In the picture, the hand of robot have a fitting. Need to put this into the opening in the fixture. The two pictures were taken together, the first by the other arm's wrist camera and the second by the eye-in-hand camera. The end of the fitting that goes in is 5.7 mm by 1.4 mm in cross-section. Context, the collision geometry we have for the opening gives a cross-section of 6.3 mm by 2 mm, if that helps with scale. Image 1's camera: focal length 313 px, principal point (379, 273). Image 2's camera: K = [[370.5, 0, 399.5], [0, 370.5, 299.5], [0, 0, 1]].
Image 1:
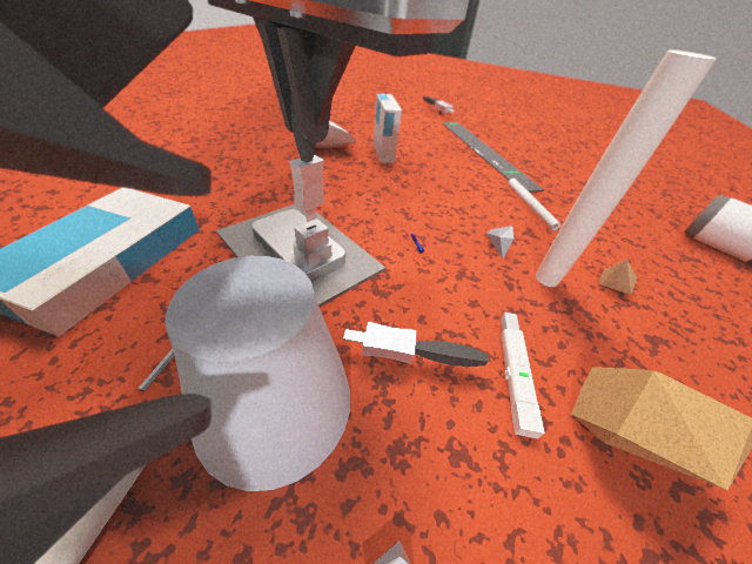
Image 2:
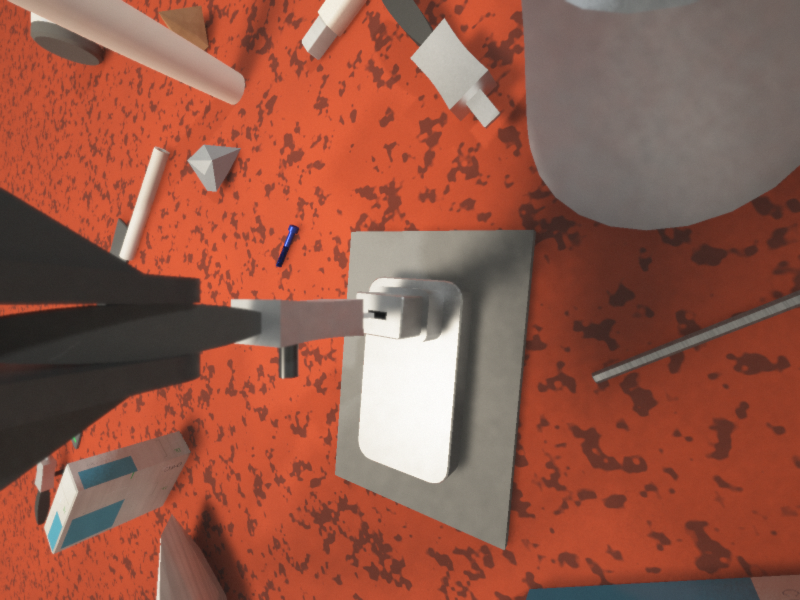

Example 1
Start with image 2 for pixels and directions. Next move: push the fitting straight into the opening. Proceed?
Not yet. Roll the fitting 5° clockwise, as seen from its tail end. Then push it straight in.
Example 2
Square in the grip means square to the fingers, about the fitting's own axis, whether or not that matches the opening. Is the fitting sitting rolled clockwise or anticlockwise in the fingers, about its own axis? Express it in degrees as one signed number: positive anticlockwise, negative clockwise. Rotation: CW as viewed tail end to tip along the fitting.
0
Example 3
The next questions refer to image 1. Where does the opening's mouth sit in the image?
(311, 227)
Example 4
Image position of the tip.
(311, 220)
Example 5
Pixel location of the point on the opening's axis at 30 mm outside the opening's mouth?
(308, 180)
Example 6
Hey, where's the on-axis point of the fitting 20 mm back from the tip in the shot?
(308, 189)
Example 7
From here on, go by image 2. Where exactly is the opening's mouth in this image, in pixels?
(377, 314)
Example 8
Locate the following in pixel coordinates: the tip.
(366, 315)
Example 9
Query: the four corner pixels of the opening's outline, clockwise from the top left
(368, 310), (386, 312), (385, 319), (368, 317)
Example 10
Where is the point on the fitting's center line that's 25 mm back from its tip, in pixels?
(297, 319)
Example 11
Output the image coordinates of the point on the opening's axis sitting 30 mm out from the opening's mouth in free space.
(297, 319)
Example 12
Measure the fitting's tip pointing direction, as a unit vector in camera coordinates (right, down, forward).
[0.53, -0.01, 0.85]
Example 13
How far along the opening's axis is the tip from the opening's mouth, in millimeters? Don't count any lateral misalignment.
5.2 mm
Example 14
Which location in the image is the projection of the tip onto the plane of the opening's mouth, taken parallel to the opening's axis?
(377, 314)
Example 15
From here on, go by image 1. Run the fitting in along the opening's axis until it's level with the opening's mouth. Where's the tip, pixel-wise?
(311, 227)
